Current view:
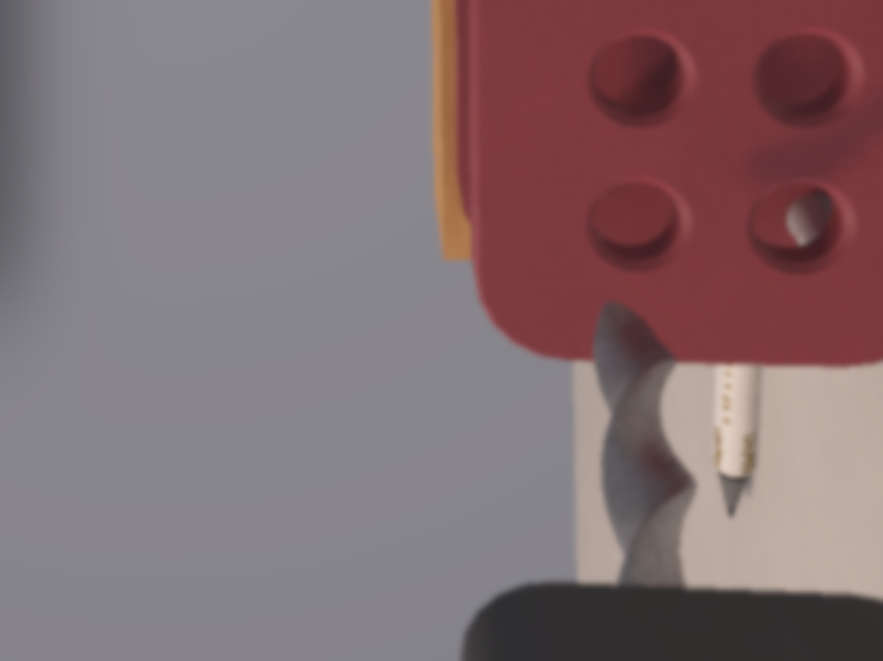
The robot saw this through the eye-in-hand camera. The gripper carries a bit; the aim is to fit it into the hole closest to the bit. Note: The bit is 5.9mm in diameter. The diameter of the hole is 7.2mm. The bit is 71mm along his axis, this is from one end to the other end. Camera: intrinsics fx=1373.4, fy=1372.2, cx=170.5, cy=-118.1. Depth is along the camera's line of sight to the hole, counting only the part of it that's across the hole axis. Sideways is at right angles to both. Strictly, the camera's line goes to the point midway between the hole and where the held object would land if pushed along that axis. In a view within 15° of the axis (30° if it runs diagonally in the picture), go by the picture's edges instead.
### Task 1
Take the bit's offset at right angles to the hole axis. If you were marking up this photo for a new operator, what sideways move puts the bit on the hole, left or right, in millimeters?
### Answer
Right, 3.7 mm

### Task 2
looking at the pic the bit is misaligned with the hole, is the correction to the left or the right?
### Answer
to the right

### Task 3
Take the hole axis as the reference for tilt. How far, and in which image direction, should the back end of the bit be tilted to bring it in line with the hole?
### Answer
7° to the right

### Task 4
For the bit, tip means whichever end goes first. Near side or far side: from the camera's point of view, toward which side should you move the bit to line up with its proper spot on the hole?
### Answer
Near side

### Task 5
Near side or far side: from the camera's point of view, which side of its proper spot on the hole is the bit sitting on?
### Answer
Far side

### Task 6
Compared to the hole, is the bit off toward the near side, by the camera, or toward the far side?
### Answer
Toward the far side, 2.4 mm.
